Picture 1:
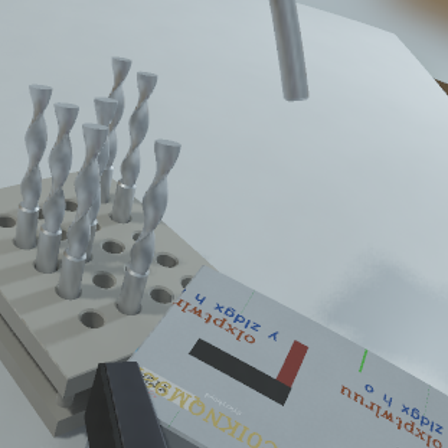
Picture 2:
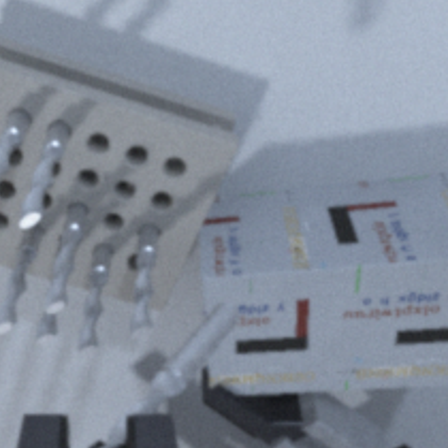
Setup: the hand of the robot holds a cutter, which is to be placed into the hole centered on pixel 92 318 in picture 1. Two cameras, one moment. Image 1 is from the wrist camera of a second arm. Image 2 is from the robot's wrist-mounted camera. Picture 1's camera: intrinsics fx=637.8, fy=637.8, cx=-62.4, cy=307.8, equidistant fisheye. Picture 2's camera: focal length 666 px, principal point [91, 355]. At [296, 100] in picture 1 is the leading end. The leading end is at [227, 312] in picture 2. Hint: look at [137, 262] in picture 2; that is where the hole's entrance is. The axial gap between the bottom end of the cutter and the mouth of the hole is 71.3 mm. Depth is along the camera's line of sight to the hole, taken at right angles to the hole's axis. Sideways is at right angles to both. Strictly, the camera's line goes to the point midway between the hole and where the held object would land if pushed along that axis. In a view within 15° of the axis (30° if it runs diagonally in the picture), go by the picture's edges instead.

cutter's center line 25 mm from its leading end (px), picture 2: [185, 363]
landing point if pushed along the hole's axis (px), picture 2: [218, 179]
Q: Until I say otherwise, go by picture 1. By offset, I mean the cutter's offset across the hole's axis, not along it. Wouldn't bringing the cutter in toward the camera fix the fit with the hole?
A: Yes
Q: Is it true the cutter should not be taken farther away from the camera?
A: Yes
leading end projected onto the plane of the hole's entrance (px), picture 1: [224, 312]
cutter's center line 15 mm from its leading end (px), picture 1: [288, 40]
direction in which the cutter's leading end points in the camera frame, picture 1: [0.20, 0.92, 0.32]
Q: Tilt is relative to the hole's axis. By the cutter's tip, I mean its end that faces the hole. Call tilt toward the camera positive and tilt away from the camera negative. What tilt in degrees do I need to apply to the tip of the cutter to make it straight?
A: -16°
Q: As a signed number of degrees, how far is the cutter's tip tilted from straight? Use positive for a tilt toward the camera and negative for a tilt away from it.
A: +16°
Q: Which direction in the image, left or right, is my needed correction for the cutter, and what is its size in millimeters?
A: Left, 37 mm
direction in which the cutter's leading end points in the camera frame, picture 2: [0.53, -0.51, 0.68]
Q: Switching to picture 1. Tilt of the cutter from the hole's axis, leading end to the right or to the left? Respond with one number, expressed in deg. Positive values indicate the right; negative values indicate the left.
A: 21
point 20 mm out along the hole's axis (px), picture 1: [104, 264]
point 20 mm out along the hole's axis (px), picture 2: [134, 295]
